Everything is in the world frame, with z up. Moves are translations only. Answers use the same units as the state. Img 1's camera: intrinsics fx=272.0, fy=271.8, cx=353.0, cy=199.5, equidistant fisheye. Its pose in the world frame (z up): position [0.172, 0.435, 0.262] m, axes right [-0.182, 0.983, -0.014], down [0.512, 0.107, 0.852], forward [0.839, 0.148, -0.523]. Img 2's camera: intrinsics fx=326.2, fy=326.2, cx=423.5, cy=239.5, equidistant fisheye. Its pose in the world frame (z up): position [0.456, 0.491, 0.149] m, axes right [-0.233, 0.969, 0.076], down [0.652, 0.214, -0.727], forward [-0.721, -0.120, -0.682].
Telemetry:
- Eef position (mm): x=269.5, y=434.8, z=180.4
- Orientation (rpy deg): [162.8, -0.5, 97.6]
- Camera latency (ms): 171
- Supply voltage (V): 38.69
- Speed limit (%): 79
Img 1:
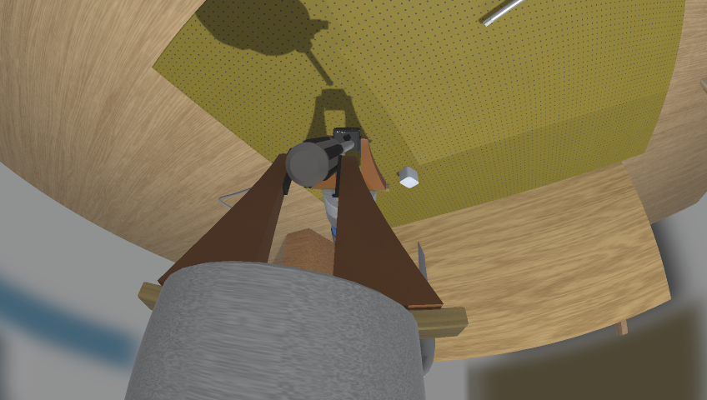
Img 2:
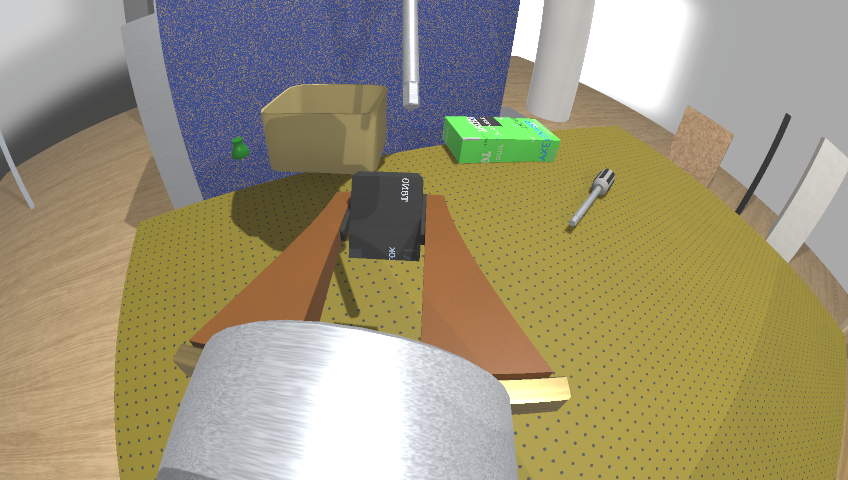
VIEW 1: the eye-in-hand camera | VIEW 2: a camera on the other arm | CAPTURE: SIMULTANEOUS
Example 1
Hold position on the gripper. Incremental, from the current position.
x=0.0, y=0.0, z=0.0

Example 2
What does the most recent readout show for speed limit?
79%
